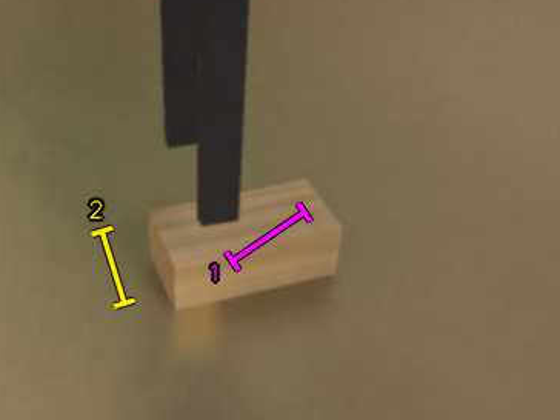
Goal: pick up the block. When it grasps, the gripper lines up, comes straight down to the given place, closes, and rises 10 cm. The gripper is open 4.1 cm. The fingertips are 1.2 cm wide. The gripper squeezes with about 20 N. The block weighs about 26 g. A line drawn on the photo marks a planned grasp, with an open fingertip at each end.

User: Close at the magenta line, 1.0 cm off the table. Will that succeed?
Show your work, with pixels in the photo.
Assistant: Open fingertips: [232, 261] and [304, 212]
Way in: a finger hits the block at [296, 182].
Answer: No
